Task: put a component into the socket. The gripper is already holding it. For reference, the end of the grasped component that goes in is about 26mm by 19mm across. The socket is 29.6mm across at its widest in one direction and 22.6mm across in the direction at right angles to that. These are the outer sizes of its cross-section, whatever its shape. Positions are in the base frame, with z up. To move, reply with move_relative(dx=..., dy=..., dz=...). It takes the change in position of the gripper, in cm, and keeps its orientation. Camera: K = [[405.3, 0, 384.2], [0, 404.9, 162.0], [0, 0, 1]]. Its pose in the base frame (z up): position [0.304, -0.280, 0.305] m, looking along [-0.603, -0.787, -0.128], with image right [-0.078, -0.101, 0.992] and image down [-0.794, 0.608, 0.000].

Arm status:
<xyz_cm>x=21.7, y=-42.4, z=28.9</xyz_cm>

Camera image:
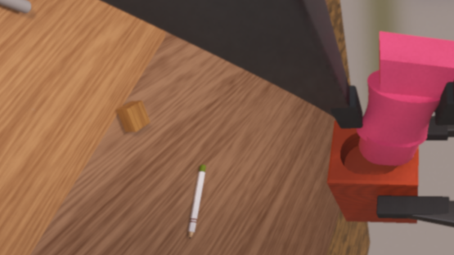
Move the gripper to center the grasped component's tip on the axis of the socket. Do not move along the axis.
move_relative(dx=0.0, dy=0.1, dz=-0.7)

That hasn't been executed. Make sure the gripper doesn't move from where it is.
move_relative(dx=0.0, dy=0.0, dz=0.0)
